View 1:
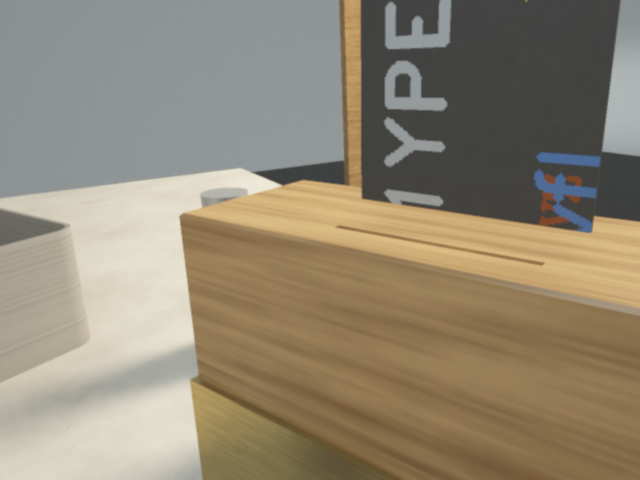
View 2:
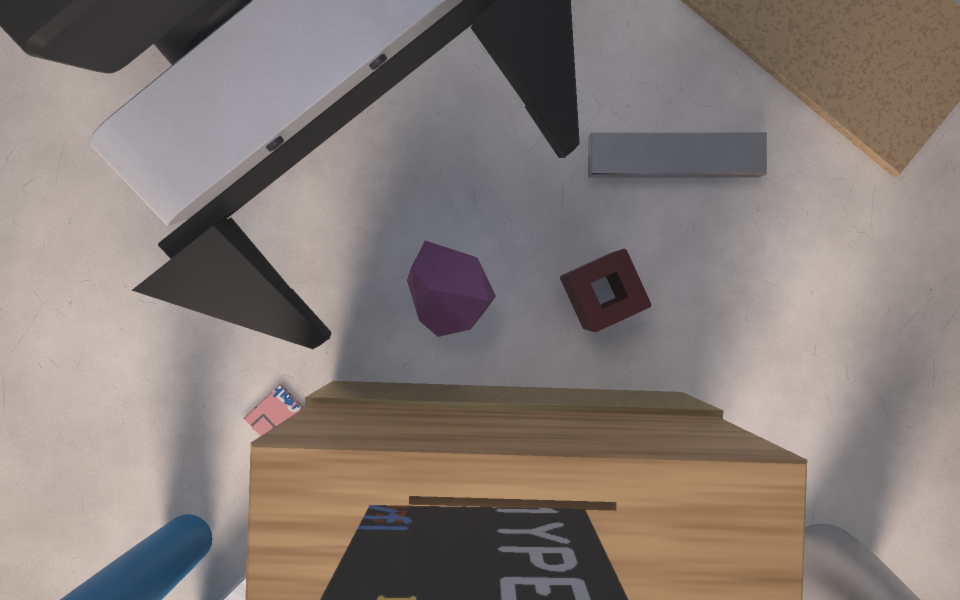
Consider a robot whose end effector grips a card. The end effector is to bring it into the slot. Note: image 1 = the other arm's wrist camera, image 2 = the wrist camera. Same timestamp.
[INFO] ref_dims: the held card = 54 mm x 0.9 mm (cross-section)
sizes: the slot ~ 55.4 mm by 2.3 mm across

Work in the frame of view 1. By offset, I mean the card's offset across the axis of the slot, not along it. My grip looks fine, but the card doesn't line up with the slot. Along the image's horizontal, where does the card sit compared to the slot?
To the right of it.

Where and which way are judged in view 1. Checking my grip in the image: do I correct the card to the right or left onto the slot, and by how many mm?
Left, 7.8 mm

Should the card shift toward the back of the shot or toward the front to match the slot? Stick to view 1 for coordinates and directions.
Toward the back

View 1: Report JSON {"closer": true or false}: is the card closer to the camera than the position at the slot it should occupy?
{"closer": true}

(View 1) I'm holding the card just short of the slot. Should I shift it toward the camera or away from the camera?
I should shift it away from the camera.
